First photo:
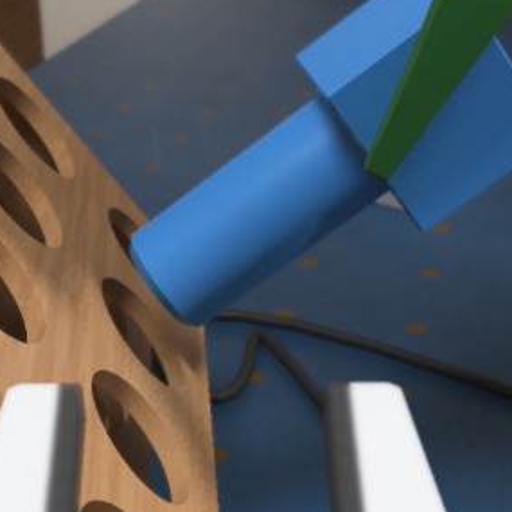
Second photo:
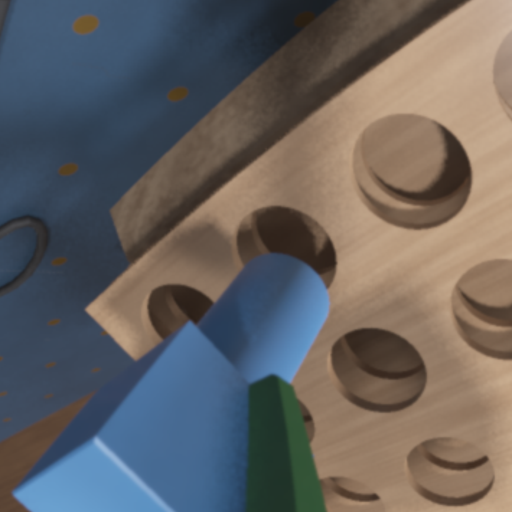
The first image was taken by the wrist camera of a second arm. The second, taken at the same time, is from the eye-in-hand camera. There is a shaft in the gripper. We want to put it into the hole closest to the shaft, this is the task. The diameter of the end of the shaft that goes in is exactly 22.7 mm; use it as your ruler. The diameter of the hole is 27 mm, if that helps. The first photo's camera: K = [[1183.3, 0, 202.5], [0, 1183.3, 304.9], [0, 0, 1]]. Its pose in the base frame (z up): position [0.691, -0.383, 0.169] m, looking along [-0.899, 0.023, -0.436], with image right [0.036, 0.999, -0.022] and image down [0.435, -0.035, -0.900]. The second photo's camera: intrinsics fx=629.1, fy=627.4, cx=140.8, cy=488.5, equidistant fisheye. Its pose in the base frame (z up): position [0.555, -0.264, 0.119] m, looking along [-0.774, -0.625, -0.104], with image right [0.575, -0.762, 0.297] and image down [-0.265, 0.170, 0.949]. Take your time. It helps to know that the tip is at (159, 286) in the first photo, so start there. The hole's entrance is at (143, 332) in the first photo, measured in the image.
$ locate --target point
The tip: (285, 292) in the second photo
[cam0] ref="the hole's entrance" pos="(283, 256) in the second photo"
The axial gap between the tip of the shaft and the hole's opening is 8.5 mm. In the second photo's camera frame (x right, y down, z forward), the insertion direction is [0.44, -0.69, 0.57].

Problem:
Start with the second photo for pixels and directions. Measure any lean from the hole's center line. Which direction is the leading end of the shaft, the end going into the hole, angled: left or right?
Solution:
right

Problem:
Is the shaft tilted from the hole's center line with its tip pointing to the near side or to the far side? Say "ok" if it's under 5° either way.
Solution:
ok

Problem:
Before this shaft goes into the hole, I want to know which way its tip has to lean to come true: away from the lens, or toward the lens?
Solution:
Away from the lens

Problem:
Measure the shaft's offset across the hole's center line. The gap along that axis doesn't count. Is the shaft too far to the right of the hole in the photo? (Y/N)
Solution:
Y

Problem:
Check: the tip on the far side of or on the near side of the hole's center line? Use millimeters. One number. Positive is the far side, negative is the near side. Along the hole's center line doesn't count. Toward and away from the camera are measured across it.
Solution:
3

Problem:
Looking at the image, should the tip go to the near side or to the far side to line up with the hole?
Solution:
Near side
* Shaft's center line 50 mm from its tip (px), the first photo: (366, 133)
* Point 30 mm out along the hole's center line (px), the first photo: (264, 248)
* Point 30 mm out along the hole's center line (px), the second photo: (243, 317)
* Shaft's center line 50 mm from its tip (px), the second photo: (193, 428)
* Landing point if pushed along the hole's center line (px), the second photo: (295, 276)
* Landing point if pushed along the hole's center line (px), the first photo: (125, 310)
